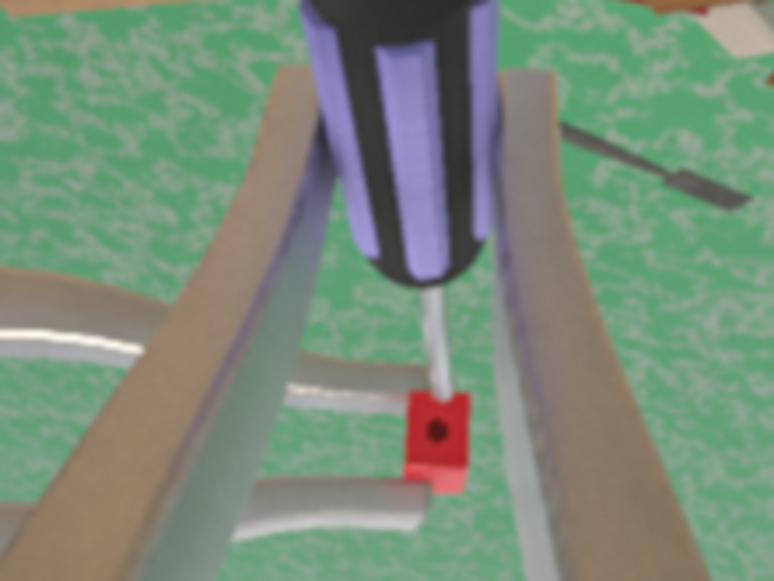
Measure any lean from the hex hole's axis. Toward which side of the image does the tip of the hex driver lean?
Right
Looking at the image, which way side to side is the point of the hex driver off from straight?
Right
